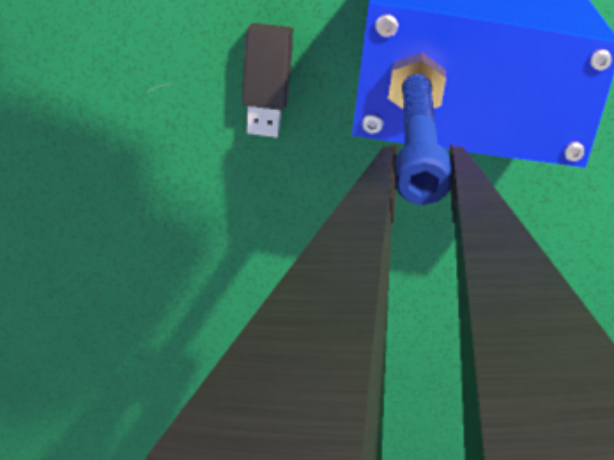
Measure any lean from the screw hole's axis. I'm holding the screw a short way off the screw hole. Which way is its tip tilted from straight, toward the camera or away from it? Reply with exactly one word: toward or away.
toward

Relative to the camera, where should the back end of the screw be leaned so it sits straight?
Toward the camera

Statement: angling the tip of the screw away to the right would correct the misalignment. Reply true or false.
true

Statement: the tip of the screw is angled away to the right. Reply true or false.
false

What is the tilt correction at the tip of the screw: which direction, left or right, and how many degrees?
Right, 2°
